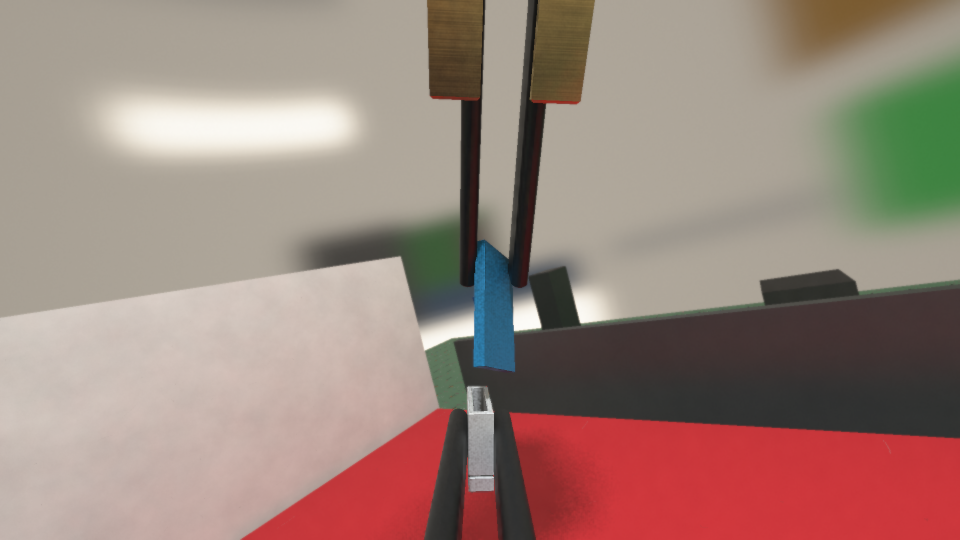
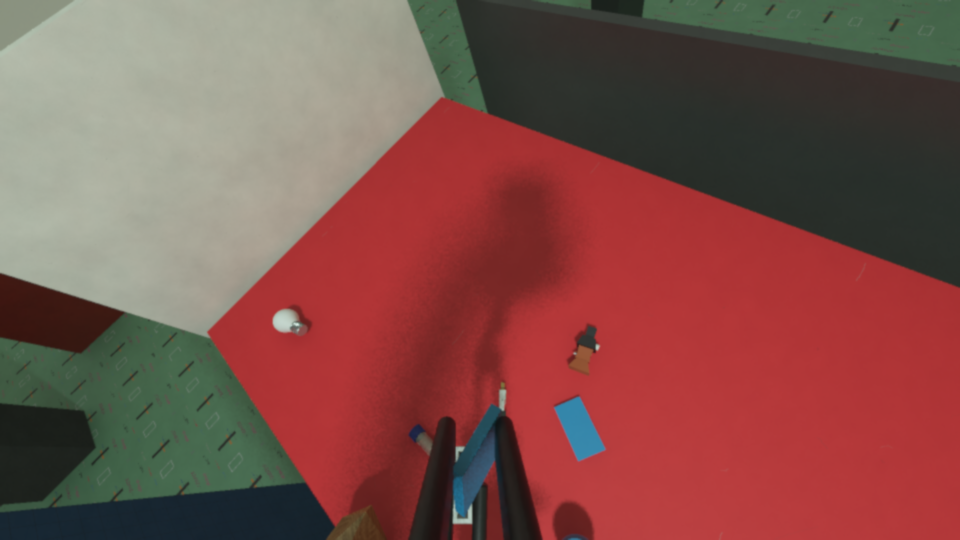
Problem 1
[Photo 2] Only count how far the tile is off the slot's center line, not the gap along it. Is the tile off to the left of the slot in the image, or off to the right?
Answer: It's off to the right.
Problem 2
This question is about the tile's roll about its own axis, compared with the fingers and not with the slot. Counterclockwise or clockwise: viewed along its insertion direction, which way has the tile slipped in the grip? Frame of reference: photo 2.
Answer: It has slipped clockwise in the grip.
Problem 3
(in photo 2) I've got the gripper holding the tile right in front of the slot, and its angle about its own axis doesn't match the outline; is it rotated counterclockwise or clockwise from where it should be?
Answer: It's rotated 32° clockwise from where it should be.
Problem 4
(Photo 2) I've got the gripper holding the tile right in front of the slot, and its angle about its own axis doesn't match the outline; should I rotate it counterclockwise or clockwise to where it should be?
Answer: Rotate it 32° counterclockwise.
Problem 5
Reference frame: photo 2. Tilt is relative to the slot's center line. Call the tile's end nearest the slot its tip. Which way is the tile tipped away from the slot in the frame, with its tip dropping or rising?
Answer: dropping
